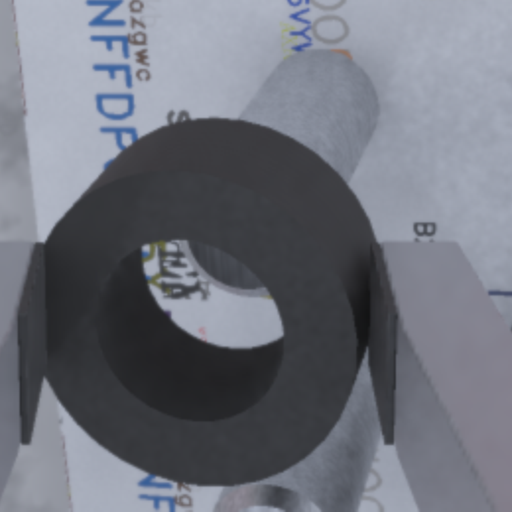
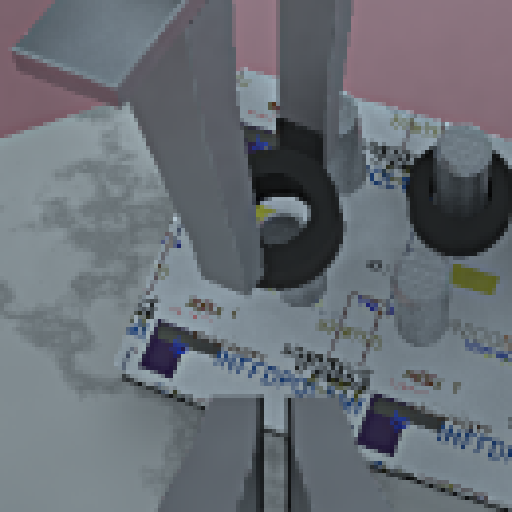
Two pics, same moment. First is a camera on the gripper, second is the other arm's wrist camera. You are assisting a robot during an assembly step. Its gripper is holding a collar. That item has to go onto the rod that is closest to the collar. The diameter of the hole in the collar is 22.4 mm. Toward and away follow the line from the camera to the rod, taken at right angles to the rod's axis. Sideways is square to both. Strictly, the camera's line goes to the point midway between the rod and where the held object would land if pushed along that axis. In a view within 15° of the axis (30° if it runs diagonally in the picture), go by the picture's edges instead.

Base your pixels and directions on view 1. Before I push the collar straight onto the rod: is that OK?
Yes. It's lined up and straight, so push it straight on.
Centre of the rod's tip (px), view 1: [241, 236]
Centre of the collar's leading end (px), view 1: [228, 265]
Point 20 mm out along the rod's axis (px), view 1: [199, 305]
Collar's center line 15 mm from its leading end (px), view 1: [195, 319]
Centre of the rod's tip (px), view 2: [281, 235]
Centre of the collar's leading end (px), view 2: [280, 229]
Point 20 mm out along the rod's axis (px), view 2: [271, 213]
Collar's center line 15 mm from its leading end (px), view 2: [273, 212]
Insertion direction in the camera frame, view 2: [0.15, 0.37, 0.92]
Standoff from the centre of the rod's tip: 6.6 mm
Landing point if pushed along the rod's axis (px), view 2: [283, 236]
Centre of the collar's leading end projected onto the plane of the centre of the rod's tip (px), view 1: [241, 243]
